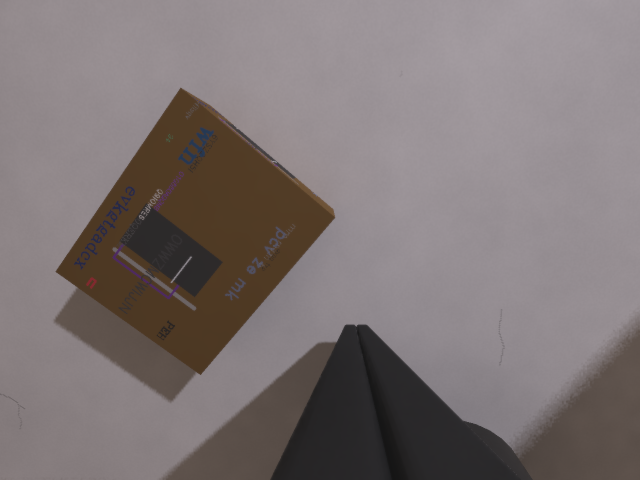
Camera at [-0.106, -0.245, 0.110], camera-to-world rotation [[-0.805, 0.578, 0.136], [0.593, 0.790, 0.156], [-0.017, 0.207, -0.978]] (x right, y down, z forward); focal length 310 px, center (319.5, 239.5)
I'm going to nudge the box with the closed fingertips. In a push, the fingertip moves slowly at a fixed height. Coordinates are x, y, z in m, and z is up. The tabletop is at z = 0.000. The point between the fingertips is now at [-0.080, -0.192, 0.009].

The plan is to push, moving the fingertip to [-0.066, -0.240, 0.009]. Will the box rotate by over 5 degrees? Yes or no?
No

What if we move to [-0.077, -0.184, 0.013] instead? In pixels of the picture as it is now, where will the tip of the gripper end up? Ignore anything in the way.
[360, 367]

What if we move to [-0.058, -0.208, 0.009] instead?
[278, 339]

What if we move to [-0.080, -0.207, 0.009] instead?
[330, 307]
